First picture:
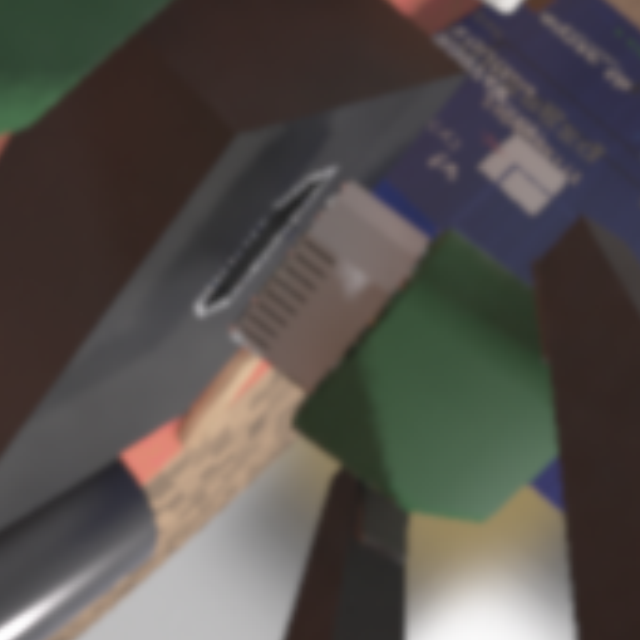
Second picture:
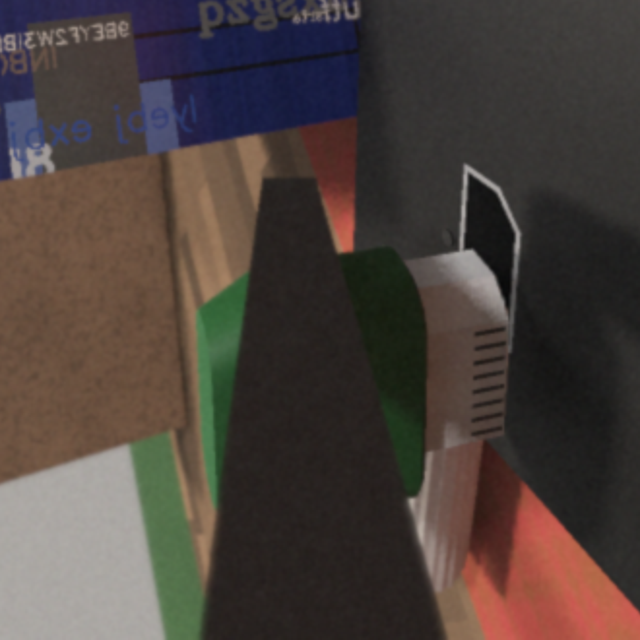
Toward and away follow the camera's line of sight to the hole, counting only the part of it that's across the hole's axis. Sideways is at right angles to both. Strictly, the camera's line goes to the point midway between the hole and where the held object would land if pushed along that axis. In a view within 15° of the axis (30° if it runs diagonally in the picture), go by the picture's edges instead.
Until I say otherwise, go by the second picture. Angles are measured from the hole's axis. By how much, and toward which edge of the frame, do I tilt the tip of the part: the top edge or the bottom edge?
5° toward the top edge
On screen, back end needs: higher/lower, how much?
Lower, 5°
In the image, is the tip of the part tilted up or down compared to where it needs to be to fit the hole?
down
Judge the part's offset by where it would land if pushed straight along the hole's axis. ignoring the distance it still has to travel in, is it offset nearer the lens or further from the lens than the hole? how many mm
nearer the lens, 2 mm
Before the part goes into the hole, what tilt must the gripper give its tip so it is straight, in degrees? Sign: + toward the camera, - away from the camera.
-9°
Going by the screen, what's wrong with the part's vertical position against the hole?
It's low
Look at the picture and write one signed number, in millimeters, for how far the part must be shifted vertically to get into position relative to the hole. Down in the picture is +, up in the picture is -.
-8 mm
